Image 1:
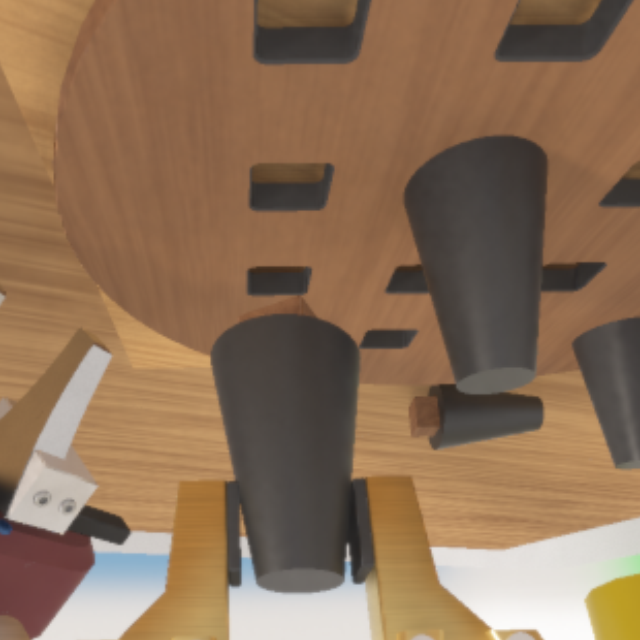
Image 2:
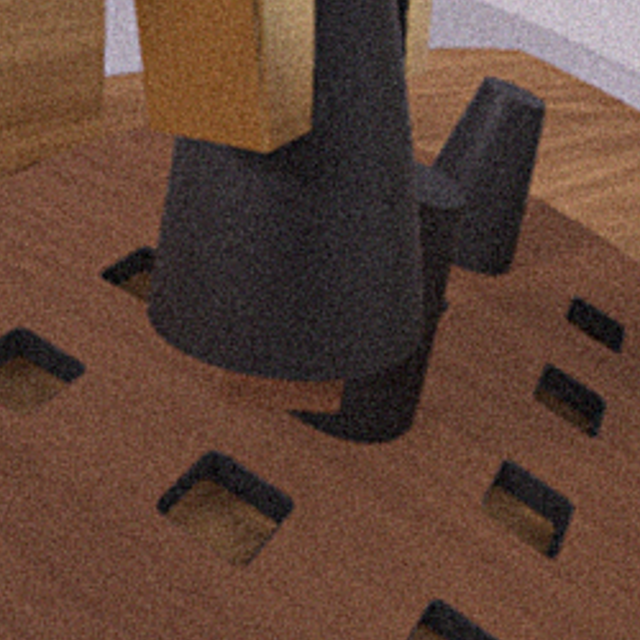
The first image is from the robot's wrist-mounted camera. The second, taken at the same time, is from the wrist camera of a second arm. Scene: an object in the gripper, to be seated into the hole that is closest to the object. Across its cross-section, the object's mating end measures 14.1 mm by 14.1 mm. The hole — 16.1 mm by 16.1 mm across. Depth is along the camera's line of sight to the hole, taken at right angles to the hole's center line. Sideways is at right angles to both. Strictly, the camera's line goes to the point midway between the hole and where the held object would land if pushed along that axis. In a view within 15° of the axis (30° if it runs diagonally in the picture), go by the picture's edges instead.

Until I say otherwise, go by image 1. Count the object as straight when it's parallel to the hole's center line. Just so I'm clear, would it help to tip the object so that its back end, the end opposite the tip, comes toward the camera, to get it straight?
No
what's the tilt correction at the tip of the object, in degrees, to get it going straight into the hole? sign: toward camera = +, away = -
+13°
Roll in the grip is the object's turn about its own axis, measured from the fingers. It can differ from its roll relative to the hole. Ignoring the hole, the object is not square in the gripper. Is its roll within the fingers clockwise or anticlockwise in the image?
Anticlockwise
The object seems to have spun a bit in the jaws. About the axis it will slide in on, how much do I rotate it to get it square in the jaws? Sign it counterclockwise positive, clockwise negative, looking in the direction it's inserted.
-28°
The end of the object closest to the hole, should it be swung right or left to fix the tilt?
It should be swung right.
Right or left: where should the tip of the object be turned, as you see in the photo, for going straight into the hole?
right
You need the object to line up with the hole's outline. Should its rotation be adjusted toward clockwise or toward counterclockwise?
It should be adjusted toward clockwise.
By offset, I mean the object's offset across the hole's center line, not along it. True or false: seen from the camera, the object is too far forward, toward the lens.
False
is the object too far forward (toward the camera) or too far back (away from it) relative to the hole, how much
too far back, 1.4 mm
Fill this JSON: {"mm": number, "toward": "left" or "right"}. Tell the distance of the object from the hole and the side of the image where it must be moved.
{"mm": 2.4, "toward": "right"}
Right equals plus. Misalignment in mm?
-2.4 mm
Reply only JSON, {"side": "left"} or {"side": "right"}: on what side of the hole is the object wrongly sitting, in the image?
{"side": "left"}
